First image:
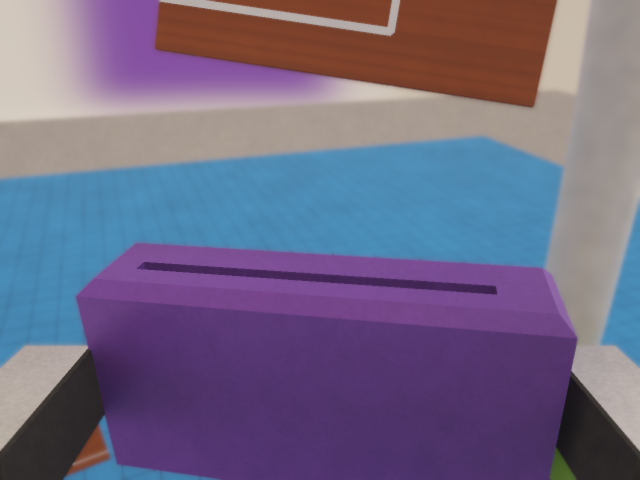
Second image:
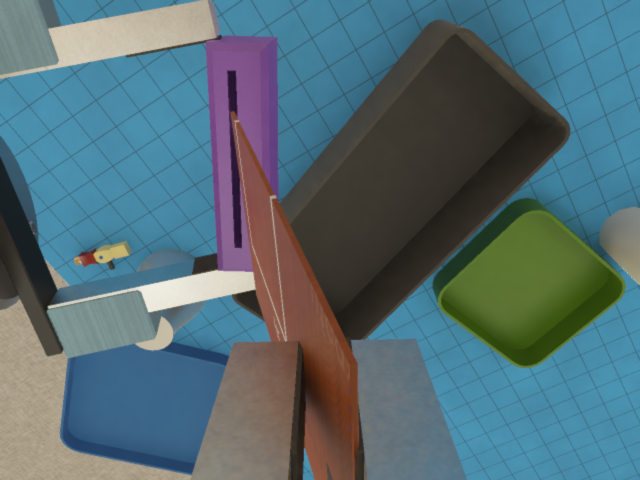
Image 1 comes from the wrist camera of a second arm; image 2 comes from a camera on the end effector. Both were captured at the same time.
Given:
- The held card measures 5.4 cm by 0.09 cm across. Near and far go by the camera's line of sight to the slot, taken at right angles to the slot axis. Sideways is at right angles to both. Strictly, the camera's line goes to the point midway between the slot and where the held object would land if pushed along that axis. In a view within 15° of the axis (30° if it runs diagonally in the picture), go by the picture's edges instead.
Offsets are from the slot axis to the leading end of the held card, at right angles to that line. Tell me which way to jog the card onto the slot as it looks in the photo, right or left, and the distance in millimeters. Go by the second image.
Left, 8 millimeters
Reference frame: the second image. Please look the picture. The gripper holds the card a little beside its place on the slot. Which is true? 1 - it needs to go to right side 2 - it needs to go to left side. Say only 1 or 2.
2
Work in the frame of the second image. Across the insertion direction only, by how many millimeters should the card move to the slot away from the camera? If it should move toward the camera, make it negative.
-1 mm
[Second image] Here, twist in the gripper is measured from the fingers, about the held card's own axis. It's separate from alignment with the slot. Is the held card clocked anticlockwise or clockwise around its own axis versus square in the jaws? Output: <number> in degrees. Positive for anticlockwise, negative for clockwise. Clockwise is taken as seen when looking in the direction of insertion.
2
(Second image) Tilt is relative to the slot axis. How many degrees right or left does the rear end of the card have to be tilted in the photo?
18° left.
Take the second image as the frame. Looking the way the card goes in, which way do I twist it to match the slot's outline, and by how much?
Clockwise, 6°
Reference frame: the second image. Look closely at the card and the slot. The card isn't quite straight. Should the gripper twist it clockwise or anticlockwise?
clockwise
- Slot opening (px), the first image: (307, 277)
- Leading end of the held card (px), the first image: (340, 78)
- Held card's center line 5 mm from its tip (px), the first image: (346, 41)
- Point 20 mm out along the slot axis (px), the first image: (302, 149)
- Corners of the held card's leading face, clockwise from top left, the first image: (163, 50), (524, 106), (522, 106), (165, 52)
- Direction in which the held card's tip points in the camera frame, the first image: [-0.16, 0.97, 0.16]
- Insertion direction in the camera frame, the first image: [0.03, 0.91, 0.41]
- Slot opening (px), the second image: (235, 165)
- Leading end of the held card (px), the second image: (246, 211)
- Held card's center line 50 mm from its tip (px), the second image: (291, 336)
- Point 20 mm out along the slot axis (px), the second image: (224, 185)
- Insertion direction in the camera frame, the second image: [0.00, -0.40, 0.92]
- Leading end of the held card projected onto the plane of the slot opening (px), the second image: (257, 179)
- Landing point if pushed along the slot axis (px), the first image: (342, 259)
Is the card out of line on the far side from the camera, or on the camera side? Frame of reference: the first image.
On the far side from the camera, 6 mm.
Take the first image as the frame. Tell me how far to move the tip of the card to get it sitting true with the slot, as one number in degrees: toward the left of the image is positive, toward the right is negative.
-10°
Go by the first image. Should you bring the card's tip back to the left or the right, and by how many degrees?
The right, 10°
